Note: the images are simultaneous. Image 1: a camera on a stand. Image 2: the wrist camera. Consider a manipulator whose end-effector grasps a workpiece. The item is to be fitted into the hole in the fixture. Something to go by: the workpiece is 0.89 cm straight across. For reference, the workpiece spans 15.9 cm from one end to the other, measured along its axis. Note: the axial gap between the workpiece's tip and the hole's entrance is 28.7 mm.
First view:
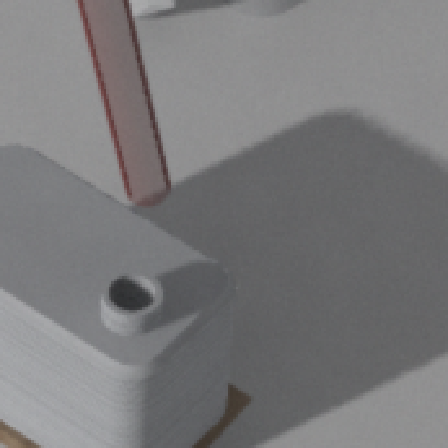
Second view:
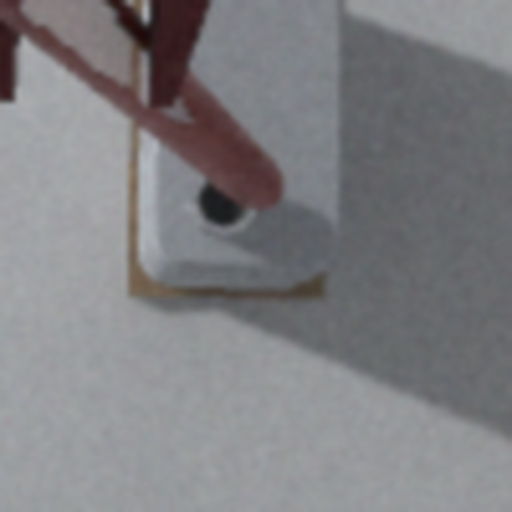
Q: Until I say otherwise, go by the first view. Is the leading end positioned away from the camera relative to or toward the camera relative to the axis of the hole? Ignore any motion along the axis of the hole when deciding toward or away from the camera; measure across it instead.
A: away
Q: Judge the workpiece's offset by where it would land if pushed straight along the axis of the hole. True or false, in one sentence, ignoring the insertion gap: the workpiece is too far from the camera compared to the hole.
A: True, it is too far from the camera.
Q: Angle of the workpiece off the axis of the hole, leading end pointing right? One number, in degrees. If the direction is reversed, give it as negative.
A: +8.7
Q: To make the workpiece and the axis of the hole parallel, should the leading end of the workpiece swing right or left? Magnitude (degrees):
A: left, 8.7 deg
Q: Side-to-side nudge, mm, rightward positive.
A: -2 mm
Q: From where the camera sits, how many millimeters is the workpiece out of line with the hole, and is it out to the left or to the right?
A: 2 mm, to the right
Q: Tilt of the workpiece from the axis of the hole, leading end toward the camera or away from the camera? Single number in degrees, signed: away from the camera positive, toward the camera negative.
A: +12.1
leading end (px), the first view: [148, 187]
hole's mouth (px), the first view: [132, 292]
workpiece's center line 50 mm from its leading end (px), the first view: [112, 37]
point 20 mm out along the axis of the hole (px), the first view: [134, 224]
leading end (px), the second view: [257, 184]
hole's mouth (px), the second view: [224, 200]
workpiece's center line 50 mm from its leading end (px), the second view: [203, 134]
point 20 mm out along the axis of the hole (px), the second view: [235, 186]
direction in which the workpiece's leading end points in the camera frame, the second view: [0.27, 0.15, 0.95]
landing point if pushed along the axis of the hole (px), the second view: [239, 205]
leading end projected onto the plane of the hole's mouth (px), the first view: [143, 286]
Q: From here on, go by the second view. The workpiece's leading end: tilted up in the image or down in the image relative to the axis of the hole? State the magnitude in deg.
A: down, 0.2 deg
